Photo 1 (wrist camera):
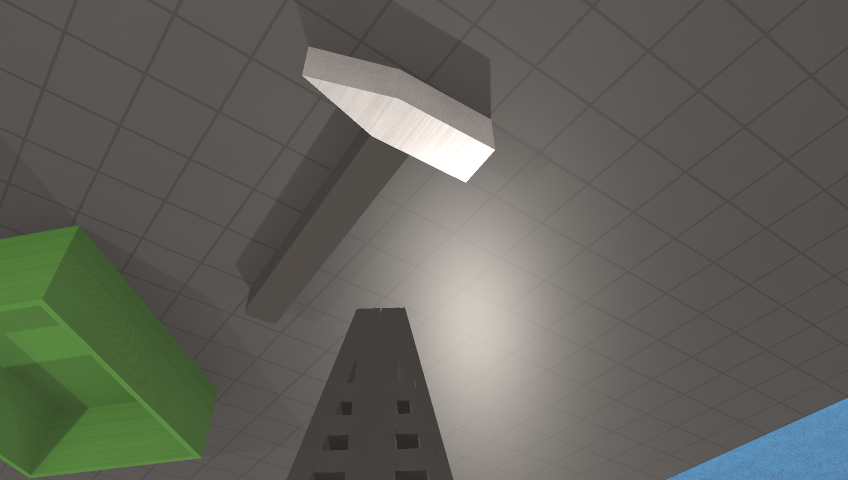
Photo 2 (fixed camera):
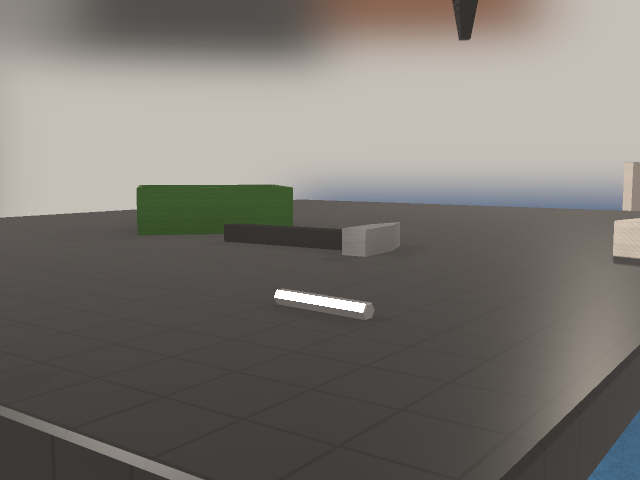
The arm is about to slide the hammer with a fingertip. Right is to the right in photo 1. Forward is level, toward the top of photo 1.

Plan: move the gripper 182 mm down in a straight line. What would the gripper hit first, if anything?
Nothing
